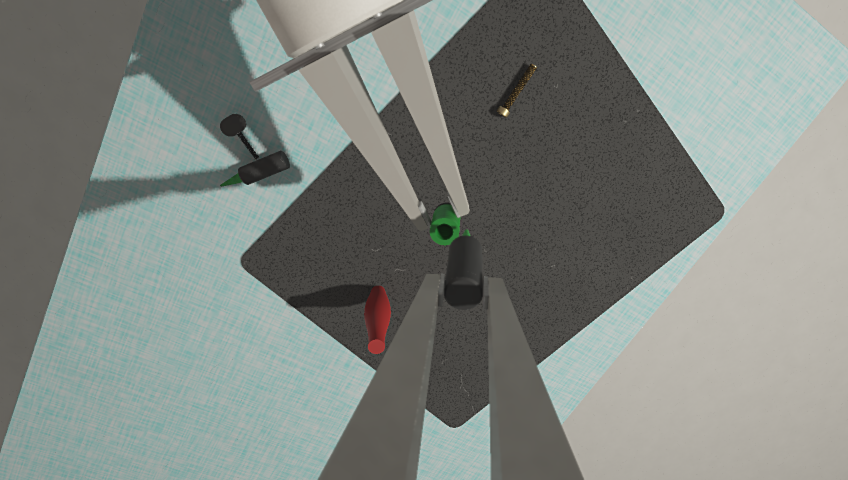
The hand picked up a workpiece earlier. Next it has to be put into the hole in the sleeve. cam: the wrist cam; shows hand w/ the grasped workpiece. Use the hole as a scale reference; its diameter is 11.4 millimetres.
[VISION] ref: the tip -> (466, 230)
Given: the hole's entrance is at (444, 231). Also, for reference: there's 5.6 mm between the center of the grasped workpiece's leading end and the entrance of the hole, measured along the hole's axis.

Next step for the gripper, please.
Swing the workpiece's back end 2° nearer to the camera, pivoting on its tip. Move the workpiece 14 mm to the left and 5 mm further from the camera. Then slide it straight in.
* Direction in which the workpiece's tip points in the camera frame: [0.11, -0.45, 0.89]
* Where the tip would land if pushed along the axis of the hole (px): (466, 227)
